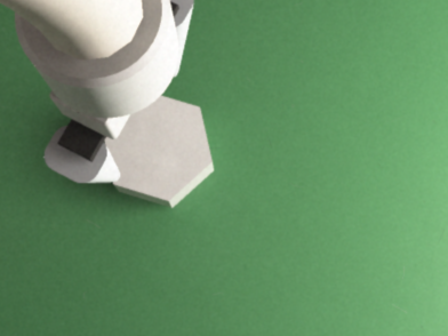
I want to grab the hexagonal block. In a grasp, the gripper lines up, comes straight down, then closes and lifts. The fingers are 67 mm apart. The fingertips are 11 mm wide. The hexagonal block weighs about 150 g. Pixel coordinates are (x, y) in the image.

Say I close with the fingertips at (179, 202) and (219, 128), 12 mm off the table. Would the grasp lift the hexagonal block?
No
